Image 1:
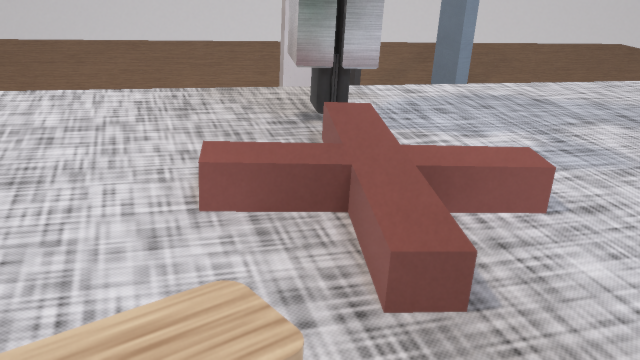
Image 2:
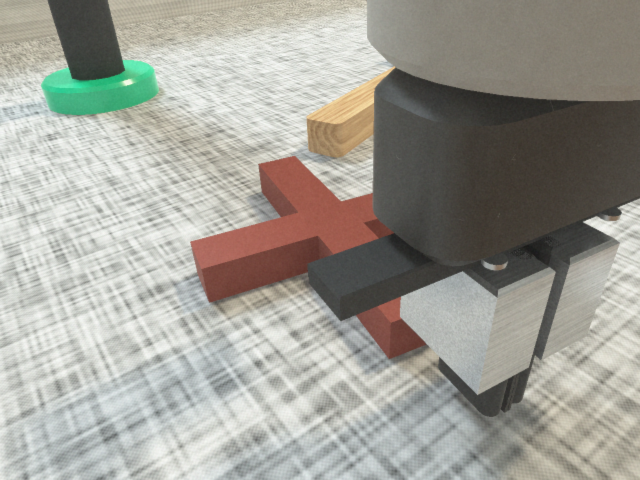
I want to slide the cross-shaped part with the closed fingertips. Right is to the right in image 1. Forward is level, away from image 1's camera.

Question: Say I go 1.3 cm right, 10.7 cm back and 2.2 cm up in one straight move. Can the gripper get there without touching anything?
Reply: No
